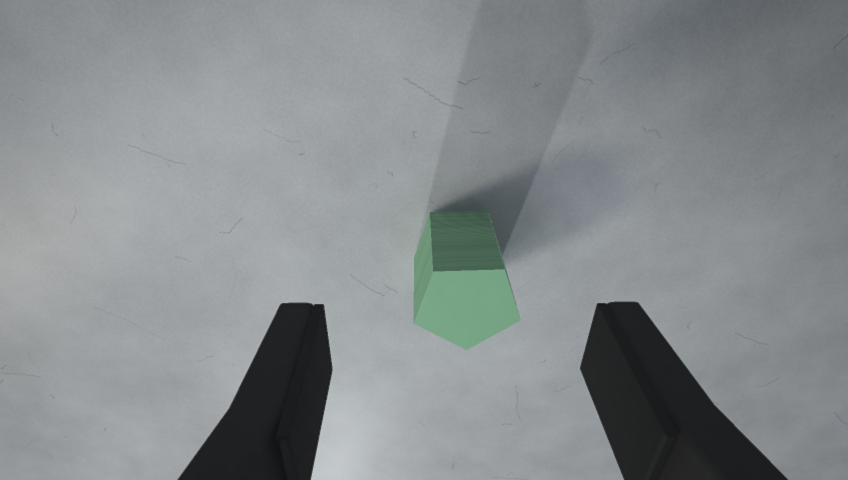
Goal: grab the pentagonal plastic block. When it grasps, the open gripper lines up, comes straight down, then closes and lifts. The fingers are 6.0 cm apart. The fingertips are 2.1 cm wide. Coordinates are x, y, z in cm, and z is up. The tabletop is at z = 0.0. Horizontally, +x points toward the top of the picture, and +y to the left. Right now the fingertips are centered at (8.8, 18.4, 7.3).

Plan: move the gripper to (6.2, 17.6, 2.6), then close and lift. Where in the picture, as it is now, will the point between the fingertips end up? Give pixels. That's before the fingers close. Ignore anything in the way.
(467, 295)

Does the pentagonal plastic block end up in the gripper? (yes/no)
yes
